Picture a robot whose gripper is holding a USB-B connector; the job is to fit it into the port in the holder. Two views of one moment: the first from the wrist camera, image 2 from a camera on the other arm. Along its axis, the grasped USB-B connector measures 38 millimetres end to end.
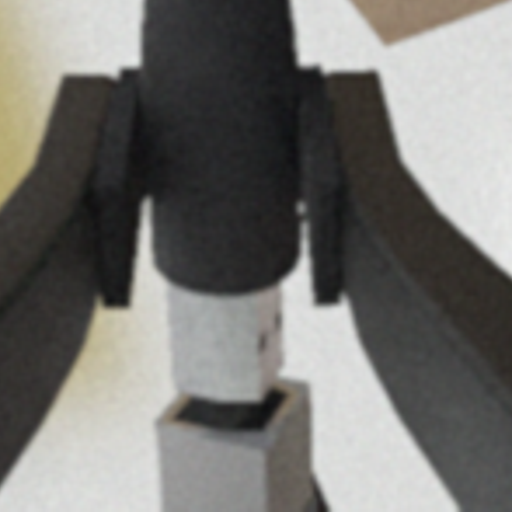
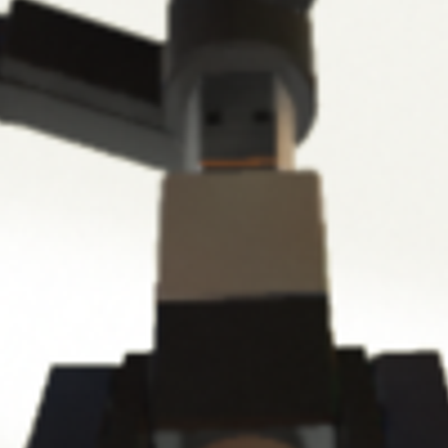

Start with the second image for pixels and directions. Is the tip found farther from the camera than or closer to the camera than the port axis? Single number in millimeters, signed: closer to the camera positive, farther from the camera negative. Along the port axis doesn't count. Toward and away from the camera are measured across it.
0.0
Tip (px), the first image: (232, 376)
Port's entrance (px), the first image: (234, 404)
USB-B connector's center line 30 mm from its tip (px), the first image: (219, 66)
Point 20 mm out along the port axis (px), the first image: (225, 211)
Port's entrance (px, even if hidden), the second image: (243, 230)
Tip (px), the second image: (241, 203)
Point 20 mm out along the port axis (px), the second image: (241, 75)
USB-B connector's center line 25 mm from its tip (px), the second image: (239, 22)
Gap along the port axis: 3.2 mm
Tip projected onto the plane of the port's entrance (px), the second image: (241, 230)
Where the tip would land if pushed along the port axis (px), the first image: (233, 404)
